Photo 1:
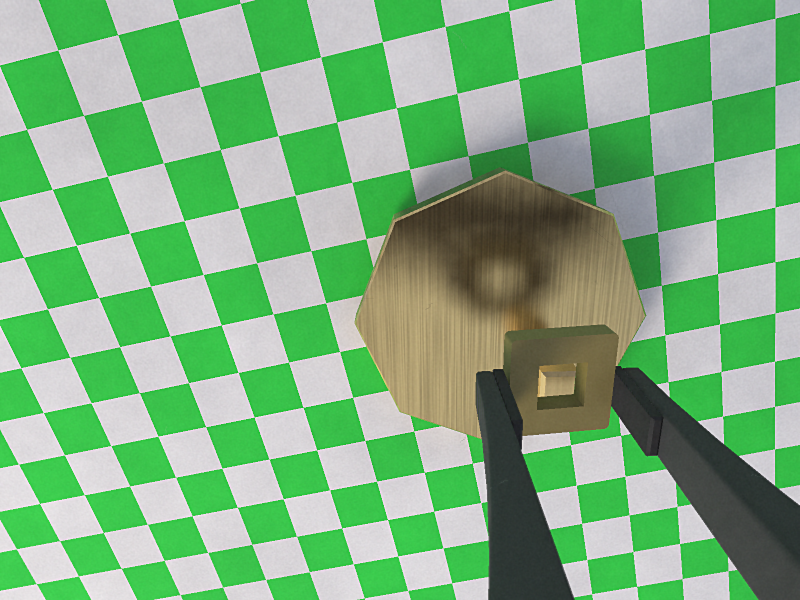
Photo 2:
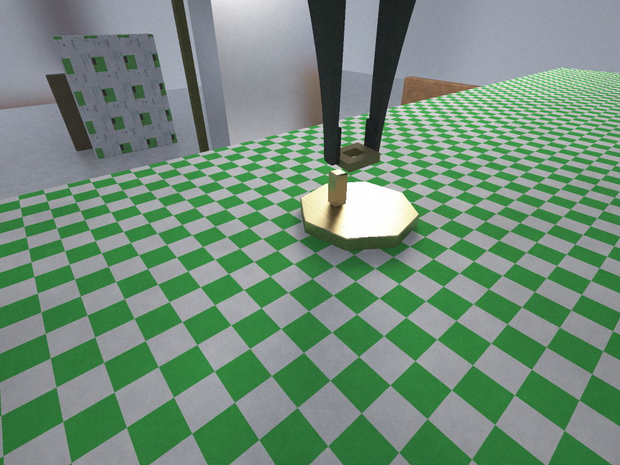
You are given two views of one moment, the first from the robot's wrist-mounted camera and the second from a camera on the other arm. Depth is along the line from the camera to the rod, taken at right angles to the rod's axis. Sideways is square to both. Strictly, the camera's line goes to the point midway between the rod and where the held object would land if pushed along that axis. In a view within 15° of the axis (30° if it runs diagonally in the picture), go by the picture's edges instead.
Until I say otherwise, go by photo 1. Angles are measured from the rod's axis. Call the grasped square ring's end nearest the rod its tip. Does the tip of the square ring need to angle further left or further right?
Further right
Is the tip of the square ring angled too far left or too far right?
Too far left
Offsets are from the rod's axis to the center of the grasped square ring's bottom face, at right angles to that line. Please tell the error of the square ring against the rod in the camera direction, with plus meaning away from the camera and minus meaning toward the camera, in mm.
-9.5 mm
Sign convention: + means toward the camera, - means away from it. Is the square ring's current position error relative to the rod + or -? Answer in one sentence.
The error is +.
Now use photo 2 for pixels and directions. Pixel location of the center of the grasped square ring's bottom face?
(353, 160)
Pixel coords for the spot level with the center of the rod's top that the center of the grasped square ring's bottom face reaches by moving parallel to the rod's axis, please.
(352, 175)
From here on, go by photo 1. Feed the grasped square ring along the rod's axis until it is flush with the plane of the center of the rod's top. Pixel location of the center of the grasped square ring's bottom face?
(542, 356)
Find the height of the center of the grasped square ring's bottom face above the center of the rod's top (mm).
9.0 mm
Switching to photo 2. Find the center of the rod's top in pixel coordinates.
(338, 172)
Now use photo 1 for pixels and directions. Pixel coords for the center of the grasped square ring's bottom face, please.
(552, 374)
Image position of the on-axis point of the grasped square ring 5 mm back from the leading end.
(562, 386)
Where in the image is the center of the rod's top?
(559, 389)
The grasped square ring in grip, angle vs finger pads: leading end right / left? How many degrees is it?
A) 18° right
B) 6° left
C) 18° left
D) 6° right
B
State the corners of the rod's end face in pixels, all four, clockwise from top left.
(545, 377), (575, 376), (572, 402), (544, 402)
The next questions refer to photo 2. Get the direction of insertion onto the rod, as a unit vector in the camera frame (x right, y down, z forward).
[-0.01, 0.84, 0.55]
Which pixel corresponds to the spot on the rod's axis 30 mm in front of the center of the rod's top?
(341, 120)
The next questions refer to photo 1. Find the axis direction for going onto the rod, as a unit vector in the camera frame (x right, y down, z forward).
[0.00, -0.33, 0.94]
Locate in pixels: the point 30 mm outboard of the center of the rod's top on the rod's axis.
(606, 473)
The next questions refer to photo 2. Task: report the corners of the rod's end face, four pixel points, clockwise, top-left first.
(330, 171), (339, 169), (346, 172), (336, 175)
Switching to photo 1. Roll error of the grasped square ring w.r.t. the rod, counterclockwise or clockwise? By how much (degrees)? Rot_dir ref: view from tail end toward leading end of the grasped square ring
0°
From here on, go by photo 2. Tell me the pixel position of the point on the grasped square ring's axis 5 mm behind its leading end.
(353, 152)
